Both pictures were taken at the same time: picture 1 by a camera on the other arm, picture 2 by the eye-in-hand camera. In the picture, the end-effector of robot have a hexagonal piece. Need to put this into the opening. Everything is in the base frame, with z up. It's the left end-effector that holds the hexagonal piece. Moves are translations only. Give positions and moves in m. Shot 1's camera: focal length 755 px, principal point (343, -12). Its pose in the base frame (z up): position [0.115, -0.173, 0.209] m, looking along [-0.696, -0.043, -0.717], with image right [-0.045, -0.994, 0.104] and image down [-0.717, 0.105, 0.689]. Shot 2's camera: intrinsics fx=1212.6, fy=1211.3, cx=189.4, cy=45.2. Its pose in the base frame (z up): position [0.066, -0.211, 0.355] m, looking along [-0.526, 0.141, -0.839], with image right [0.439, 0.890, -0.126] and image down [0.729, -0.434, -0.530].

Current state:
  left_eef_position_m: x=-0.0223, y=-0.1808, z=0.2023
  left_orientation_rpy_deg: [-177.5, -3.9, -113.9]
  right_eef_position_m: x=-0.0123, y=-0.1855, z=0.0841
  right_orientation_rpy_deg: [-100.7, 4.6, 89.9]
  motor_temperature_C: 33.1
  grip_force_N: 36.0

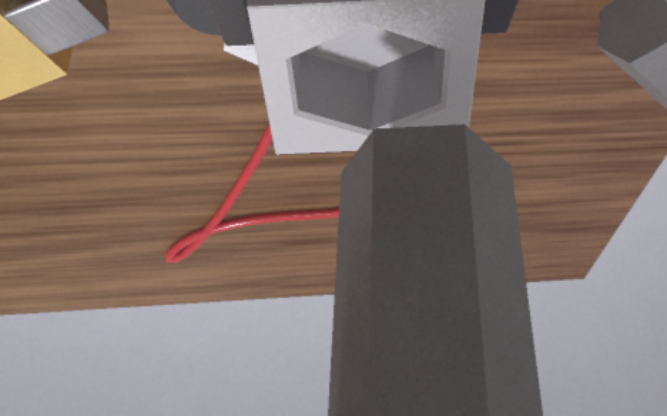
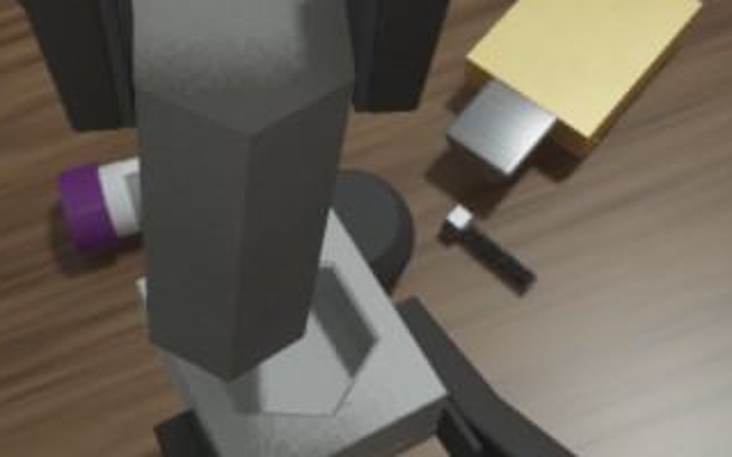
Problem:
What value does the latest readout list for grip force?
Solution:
36.0 N
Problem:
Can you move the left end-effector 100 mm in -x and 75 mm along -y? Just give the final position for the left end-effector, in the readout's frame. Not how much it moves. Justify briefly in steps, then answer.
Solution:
Now at x=-0.0223, y=-0.1808, z=0.2023
Move by x=-0.1000, y=-0.0750, z=0.0000
x: -0.0223 - 0.1000 = -0.1223
y: -0.1808 - 0.0750 = -0.2558
z: 0.2023 + 0.0000 = 0.2023
Final answer: x=-0.1223, y=-0.2558, z=0.2023
